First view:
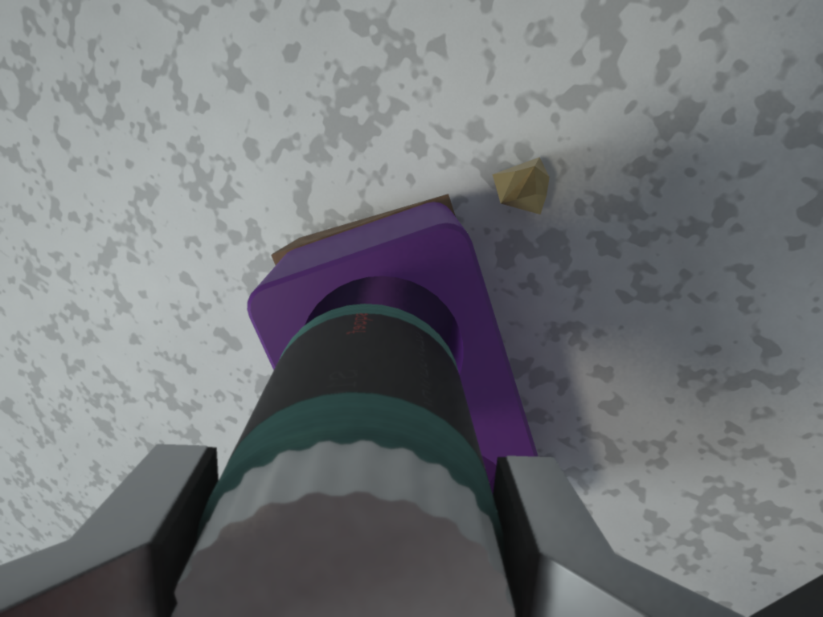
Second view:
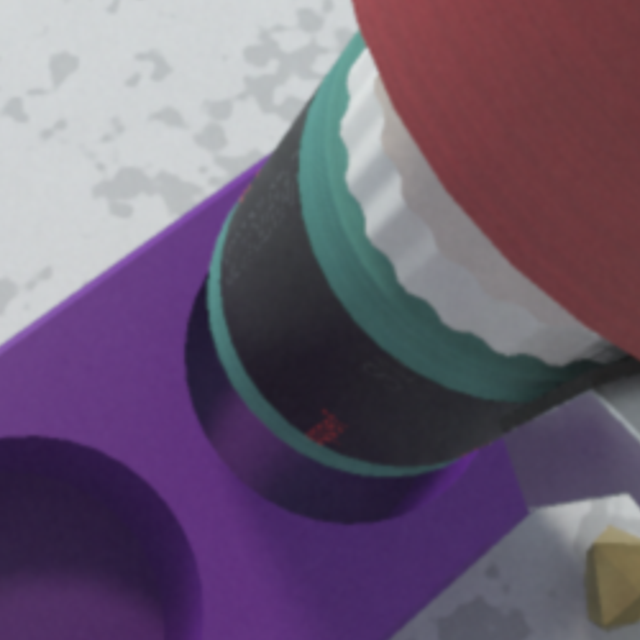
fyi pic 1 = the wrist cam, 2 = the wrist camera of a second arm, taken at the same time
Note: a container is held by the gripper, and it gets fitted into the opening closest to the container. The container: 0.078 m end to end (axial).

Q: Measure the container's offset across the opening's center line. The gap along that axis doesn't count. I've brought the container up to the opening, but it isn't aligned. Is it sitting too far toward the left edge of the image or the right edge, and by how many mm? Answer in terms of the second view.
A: The left edge, 1.8 mm

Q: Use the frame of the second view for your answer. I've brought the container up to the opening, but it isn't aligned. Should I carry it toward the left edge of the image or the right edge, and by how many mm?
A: The right edge, 1.8 mm

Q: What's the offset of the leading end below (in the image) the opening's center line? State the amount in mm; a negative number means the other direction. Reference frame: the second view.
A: -2.8

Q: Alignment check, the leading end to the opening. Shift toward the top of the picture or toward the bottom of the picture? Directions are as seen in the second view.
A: Down

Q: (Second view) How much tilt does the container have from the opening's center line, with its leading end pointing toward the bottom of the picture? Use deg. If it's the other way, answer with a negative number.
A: 0
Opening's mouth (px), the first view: (381, 355)
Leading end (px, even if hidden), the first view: (368, 388)
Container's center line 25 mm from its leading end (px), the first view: (363, 436)
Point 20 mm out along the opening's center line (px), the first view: (380, 383)
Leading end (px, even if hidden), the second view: (374, 307)
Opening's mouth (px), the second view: (344, 361)
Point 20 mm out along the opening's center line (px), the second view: (382, 330)
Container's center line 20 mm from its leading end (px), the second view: (417, 269)
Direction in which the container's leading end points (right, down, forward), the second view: [-0.26, 0.29, 0.92]
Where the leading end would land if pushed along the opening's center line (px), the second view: (333, 343)
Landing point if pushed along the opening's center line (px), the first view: (371, 357)
